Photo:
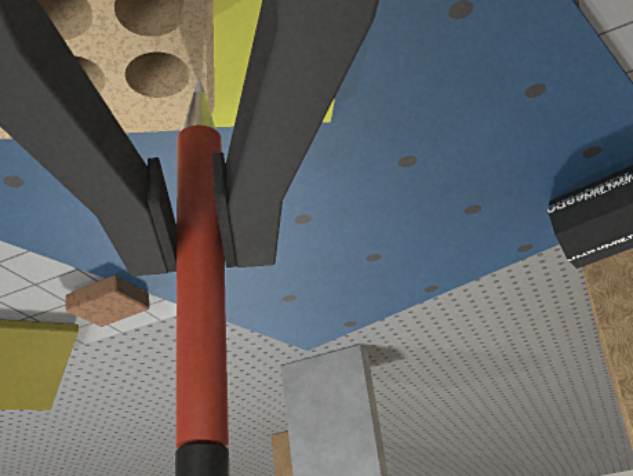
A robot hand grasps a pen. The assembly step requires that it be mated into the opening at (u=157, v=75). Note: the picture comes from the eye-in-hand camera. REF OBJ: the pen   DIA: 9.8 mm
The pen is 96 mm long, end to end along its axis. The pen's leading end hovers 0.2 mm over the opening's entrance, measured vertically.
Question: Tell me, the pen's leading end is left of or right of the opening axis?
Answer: right
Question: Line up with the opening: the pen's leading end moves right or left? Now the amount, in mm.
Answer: left, 9.3 mm
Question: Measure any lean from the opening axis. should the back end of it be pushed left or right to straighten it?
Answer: right
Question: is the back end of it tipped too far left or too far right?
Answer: left
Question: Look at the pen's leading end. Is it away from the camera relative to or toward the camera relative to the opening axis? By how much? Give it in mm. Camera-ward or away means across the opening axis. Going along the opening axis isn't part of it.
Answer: away, 2.2 mm
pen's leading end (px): x=198, y=81
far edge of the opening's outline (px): x=159, y=97
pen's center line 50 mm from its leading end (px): x=200, y=273
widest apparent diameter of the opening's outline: 65 px
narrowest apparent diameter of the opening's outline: 46 px
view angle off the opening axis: 47°
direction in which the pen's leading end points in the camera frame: [-0.04, -0.91, 0.42]
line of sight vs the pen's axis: 48°
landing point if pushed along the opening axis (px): x=198, y=80
